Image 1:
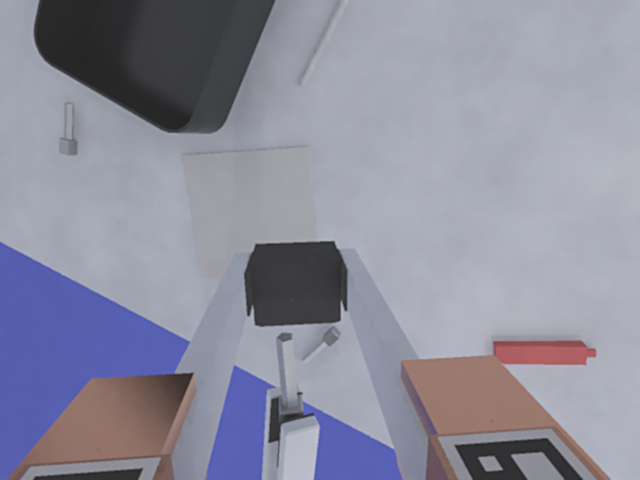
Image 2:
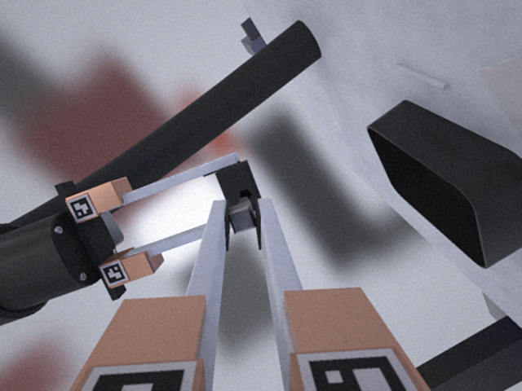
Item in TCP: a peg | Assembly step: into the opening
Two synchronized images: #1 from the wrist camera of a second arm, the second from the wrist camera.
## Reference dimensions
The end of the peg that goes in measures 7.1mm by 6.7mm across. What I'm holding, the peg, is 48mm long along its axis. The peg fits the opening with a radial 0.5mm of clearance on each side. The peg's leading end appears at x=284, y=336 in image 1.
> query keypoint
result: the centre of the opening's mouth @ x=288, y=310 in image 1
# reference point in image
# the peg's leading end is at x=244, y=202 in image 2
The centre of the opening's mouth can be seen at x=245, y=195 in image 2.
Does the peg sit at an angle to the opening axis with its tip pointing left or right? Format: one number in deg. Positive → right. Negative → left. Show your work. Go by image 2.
Tip at x=244, y=202
30 mm back along its center line: x=243, y=212
If it were straight, that would be at x=243, y=214
The difference has a component of 0.4 px left
At about 2.03 px/mm, that's 0.4 / 2.03 = 0.2 mm
Its back end leans asin(0.2 / 30) = 0° that way
=> 0
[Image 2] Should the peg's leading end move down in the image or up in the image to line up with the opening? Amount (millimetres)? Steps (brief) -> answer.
Tip at x=244, y=202, opening at x=245, y=195
Gap along the axis ≈ 11.1 mm
Pushed straight in, it lands at x=245, y=198
Its miss has a component of 3.3 px down in the image
Scale that way ≈ 1.57 px/mm
Offset = 3.3 / 1.57 = 2.1 mm
=> up, 2.1 mm
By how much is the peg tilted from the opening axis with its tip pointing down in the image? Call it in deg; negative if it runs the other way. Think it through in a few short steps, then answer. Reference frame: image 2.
Tip at x=244, y=202
30 mm back along its center line: x=243, y=212
If it were straight, that would be at x=243, y=214
The difference has a component of 1.9 px up in the image
At about 1.97 px/mm, that's 1.9 / 1.97 = 1.0 mm
Its back end leans asin(1.0 / 30) = 2° that way, so its tip points down in the image
=> 2
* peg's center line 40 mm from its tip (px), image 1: x=291, y=415
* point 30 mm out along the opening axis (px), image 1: x=291, y=373
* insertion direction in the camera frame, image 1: [-0.01, -0.95, -0.32]
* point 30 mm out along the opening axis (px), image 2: x=244, y=205
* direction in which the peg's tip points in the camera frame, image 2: [-0.03, -0.14, 0.99]
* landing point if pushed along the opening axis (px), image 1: x=283, y=311
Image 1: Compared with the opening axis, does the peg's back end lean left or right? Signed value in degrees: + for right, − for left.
2
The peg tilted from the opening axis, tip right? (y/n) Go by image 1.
no
